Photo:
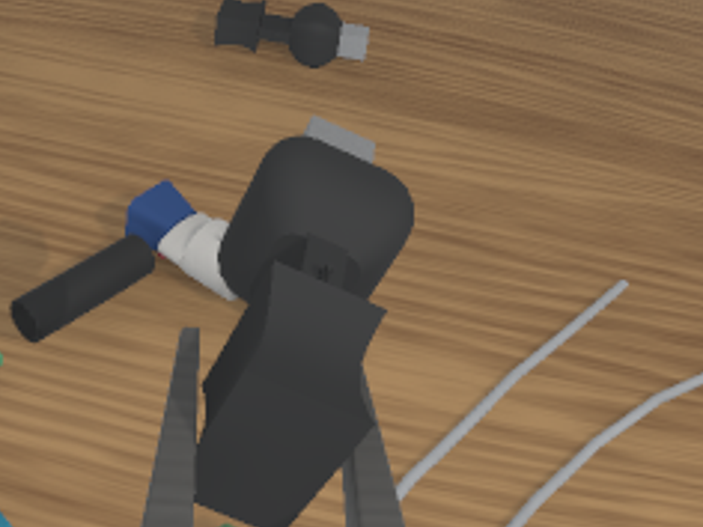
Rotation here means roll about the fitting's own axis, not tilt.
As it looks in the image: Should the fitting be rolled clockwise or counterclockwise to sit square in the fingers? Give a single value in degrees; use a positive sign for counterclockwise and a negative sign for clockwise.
+16

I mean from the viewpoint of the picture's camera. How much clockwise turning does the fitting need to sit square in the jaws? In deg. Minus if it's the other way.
-16

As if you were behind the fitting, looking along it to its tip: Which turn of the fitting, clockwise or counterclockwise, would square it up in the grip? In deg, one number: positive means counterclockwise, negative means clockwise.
+16
